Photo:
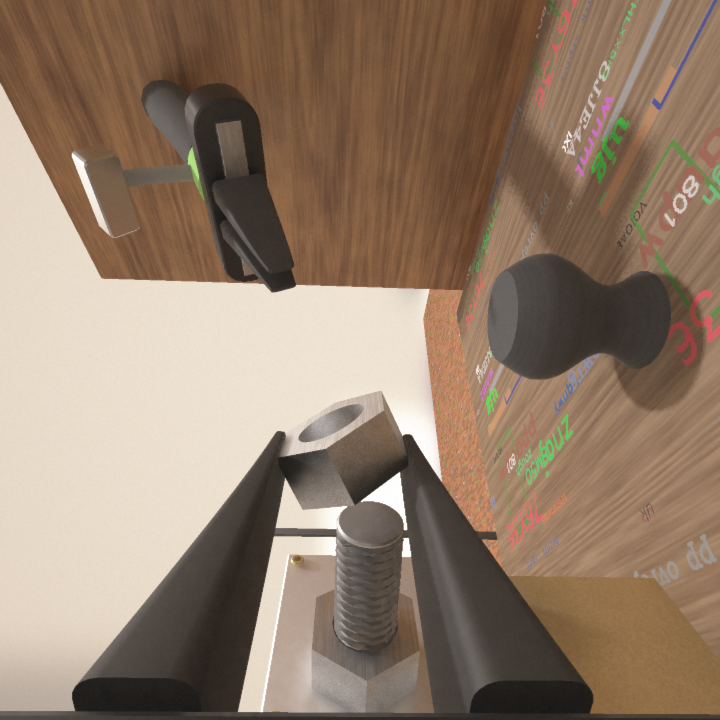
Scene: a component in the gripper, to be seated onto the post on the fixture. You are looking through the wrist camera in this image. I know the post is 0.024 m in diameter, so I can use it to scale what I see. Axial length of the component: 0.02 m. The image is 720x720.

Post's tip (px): x=370, y=520
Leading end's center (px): x=356, y=472
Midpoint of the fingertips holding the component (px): x=343, y=452
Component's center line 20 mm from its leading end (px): x=331, y=423
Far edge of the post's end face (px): x=371, y=500
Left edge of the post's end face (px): x=338, y=519
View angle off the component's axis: 66.8°
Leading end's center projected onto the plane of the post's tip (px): x=355, y=505

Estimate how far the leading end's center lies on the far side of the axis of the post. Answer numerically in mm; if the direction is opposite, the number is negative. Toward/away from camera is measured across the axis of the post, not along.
7.8

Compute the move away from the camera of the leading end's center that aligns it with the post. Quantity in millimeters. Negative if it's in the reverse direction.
-7.8

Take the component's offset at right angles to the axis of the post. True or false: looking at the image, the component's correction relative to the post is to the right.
True

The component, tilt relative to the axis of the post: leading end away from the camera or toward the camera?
Toward

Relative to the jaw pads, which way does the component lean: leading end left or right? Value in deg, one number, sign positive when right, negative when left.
26.9
